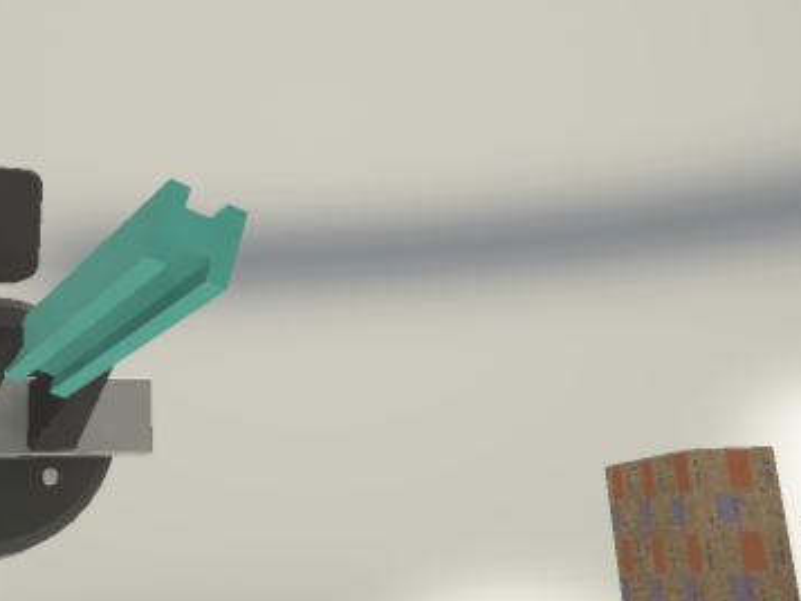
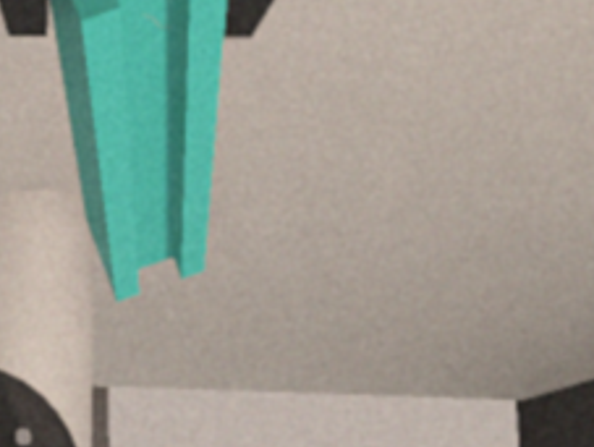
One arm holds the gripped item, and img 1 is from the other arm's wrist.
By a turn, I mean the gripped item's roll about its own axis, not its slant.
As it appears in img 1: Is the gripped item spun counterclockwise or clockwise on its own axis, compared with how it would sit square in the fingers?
clockwise
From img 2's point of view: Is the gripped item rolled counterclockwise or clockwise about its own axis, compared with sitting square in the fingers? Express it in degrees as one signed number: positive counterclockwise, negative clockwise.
19
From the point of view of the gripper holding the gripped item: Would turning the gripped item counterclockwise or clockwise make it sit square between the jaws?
clockwise
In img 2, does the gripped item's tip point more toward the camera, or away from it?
away
